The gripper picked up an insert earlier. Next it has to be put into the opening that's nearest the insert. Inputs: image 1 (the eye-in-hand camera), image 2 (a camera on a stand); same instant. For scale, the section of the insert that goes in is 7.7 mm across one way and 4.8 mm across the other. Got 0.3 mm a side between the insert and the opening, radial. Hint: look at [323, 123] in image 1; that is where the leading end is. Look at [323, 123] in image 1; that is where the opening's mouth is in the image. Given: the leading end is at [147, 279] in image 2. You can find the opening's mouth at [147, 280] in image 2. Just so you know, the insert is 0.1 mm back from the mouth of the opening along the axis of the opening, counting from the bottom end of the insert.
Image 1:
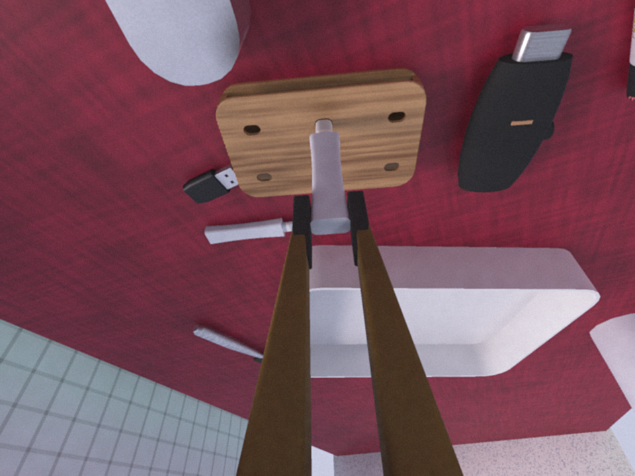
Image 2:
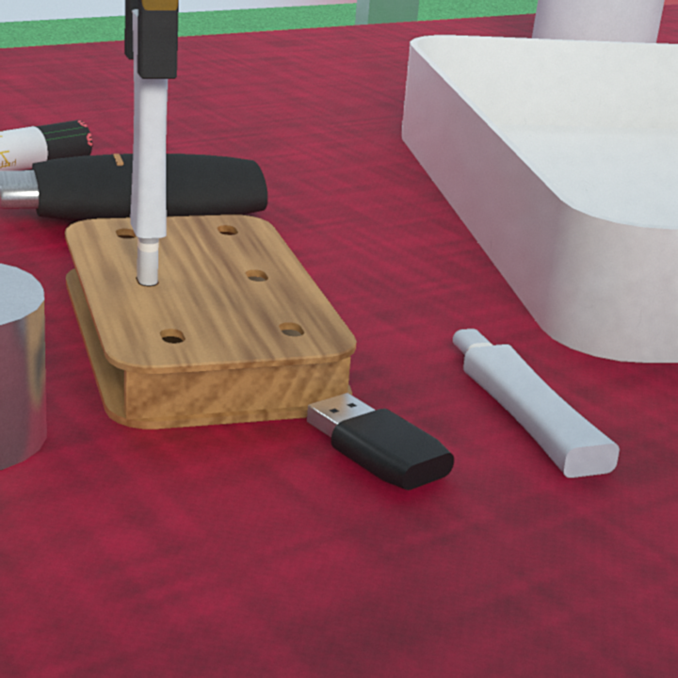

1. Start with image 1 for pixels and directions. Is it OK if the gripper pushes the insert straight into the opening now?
Yes. It's lined up and straight, so slide it straight in.
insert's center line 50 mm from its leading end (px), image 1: [328, 192]
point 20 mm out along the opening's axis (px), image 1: [325, 147]
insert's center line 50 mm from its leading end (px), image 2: [150, 87]
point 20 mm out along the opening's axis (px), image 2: [148, 206]
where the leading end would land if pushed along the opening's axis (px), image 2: [147, 280]
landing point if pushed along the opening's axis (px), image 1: [323, 123]
